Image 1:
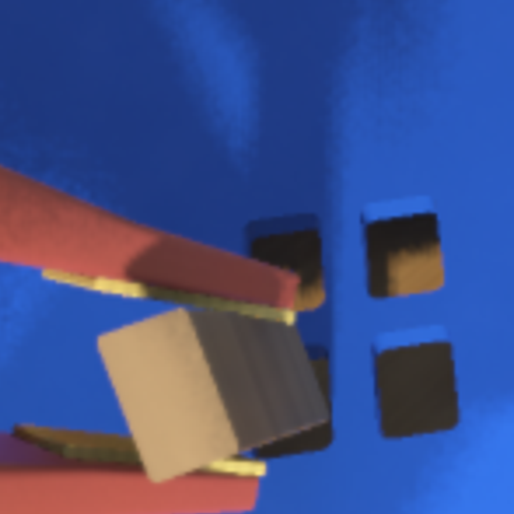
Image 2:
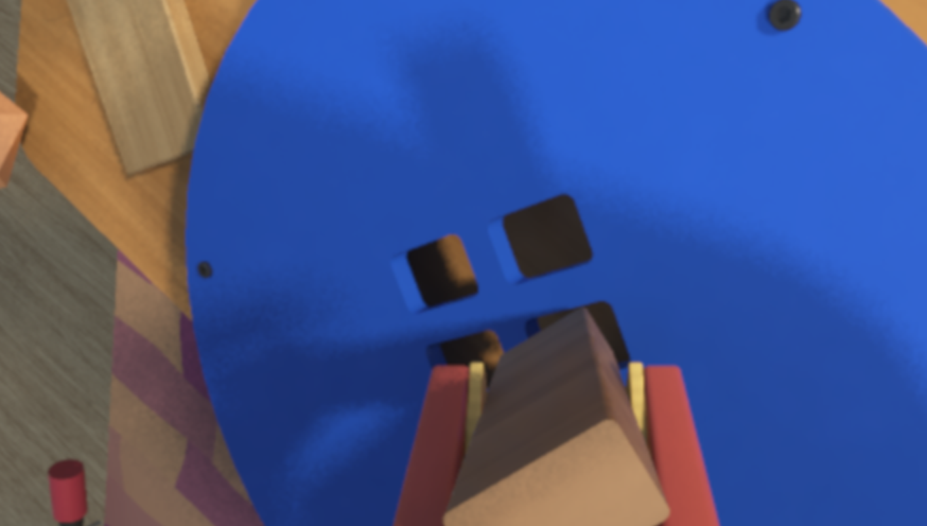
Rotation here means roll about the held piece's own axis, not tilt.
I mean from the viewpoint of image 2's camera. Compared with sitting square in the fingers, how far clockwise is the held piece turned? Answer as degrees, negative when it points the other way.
-31.1
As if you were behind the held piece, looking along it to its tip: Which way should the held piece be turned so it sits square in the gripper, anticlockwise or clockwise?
clockwise
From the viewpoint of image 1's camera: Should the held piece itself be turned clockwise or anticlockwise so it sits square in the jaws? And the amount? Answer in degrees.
clockwise, 31.1°
